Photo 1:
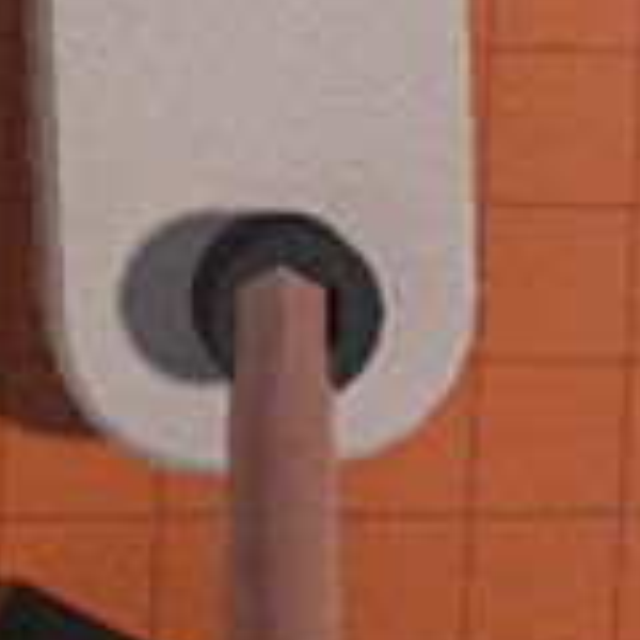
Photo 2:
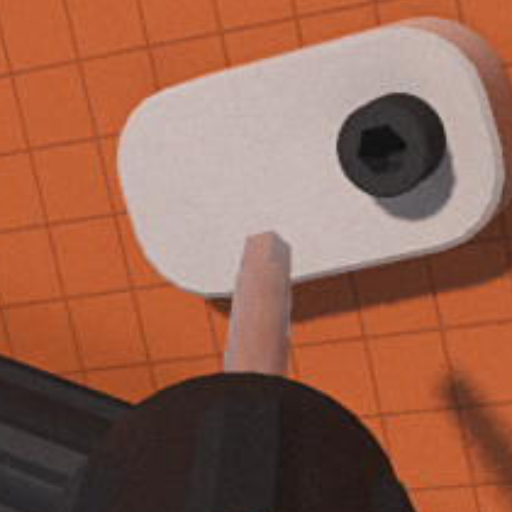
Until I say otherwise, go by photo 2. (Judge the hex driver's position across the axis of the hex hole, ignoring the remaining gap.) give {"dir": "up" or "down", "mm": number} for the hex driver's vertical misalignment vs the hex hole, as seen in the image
{"dir": "down", "mm": 6.1}

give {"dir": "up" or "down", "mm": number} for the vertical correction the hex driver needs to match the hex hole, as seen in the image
{"dir": "up", "mm": 6.1}

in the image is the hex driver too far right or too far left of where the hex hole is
too far left

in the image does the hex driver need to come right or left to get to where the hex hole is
right

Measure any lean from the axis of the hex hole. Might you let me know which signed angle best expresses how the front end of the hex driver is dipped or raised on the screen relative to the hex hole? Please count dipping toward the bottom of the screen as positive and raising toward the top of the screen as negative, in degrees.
-3°

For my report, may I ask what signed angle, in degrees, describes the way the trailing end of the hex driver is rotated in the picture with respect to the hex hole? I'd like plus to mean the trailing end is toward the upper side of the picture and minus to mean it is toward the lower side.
-3°

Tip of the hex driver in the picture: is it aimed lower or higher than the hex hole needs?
higher

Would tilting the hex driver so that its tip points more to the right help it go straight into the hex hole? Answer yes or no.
yes
